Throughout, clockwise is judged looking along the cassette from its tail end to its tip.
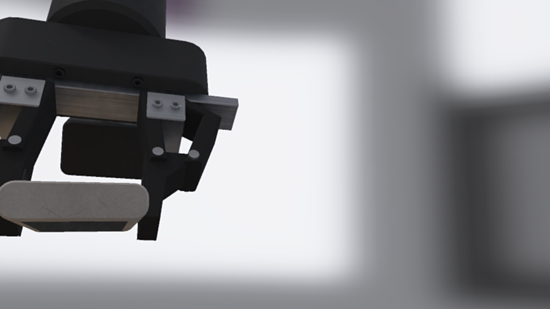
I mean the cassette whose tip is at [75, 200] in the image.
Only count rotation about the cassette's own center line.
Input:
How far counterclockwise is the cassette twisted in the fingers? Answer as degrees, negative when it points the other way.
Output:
-3
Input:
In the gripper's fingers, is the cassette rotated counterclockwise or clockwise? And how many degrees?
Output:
3° clockwise
